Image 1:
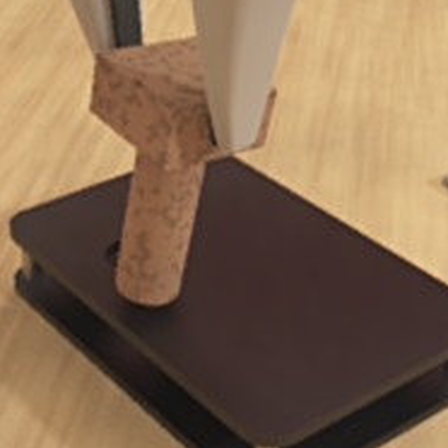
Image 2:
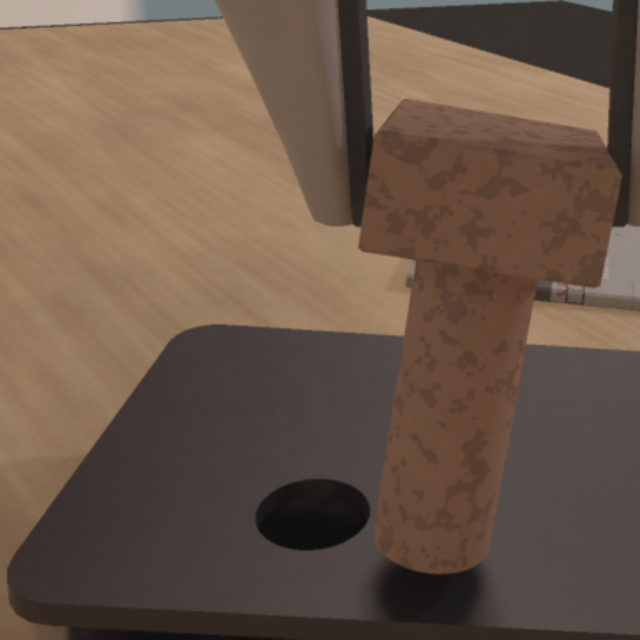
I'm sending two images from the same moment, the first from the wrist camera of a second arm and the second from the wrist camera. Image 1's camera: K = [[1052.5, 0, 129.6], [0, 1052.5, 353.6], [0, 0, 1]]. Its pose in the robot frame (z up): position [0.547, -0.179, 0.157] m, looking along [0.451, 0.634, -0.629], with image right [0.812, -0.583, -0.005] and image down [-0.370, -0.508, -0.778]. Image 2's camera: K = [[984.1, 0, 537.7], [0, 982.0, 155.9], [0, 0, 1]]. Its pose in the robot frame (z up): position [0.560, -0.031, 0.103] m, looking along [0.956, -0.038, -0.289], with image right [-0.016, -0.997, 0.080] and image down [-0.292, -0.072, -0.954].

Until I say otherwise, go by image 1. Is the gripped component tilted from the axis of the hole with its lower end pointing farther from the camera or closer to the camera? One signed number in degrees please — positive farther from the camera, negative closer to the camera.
0.7

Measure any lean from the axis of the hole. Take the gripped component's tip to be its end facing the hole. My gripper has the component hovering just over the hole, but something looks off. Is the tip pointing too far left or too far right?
Too far left.

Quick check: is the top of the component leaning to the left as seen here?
No.

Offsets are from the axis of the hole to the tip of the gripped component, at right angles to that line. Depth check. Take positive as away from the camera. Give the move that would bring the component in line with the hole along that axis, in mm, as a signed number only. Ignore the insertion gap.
+17.6

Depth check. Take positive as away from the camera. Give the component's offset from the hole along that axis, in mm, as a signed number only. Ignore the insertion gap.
-17.6
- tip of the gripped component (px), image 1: [147, 285]
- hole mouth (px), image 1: [135, 254]
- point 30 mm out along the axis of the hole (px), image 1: [134, 139]
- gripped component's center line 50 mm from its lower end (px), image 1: [186, 74]
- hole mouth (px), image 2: [313, 512]
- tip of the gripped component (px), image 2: [431, 537]
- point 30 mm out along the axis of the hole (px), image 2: [316, 302]
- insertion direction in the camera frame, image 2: [-0.08, 0.95, 0.29]
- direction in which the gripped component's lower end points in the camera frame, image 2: [-0.17, 0.97, 0.18]
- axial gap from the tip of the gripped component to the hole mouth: 3.7 mm
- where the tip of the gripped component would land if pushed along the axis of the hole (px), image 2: [430, 562]
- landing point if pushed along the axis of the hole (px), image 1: [147, 298]
